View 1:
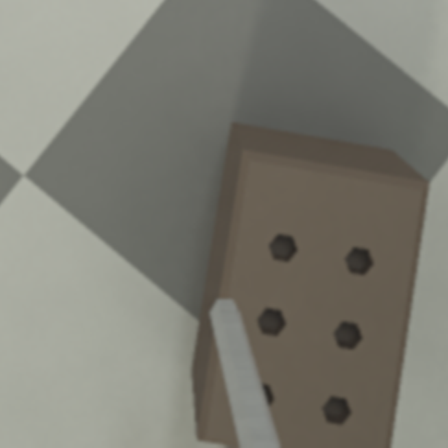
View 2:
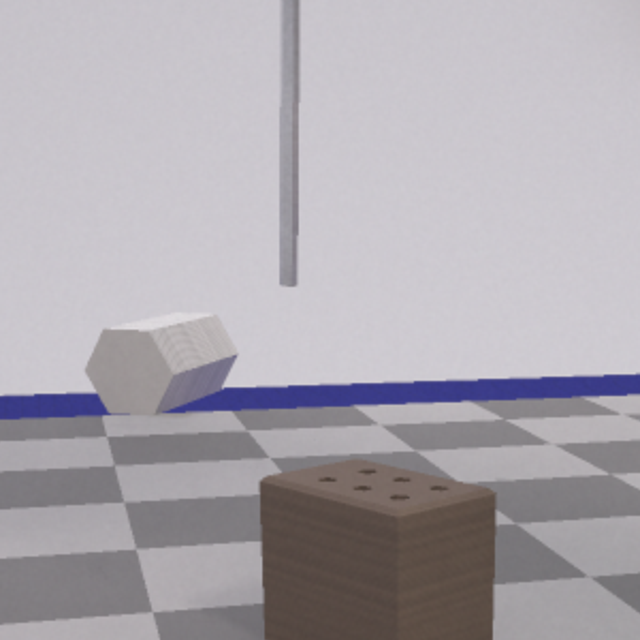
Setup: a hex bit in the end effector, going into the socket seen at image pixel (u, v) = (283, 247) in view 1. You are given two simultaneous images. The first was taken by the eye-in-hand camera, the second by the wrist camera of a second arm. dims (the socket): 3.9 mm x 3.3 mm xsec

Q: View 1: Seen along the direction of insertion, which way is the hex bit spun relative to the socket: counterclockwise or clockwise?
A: It's spun counterclockwise.
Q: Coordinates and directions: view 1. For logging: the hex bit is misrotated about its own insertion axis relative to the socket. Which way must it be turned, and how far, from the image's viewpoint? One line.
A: clockwise 9 degrees
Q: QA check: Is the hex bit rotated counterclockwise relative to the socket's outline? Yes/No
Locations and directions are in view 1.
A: Yes
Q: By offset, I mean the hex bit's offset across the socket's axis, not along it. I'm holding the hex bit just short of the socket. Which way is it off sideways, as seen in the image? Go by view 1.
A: Left.
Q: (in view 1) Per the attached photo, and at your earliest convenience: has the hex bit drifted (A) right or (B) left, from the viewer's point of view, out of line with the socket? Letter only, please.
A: B
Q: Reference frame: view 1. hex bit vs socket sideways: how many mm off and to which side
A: 9 mm, left
